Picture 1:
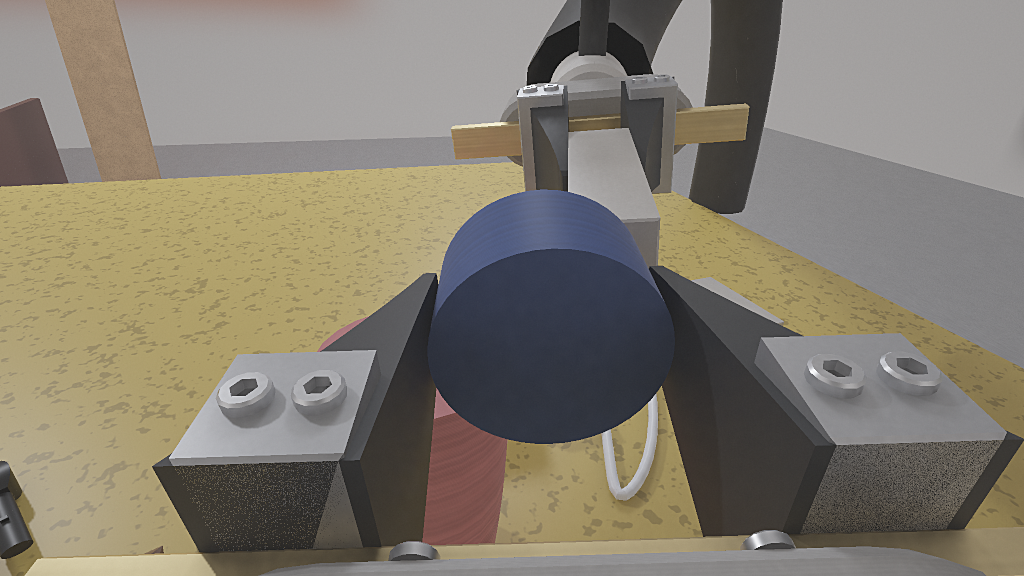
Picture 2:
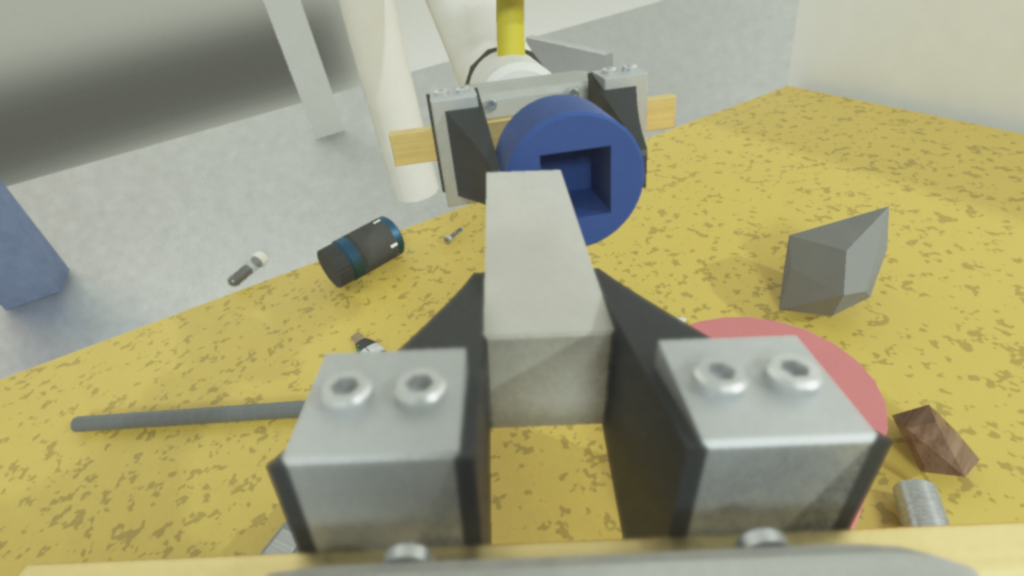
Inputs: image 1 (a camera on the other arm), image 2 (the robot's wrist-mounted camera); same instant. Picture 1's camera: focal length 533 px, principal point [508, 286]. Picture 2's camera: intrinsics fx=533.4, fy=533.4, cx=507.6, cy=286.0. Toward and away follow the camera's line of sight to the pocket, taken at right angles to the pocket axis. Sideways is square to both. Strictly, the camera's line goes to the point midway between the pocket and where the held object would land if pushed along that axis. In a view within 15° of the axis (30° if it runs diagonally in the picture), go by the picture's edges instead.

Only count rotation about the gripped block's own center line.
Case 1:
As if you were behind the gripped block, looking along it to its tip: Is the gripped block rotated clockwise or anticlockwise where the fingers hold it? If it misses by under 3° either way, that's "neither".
neither
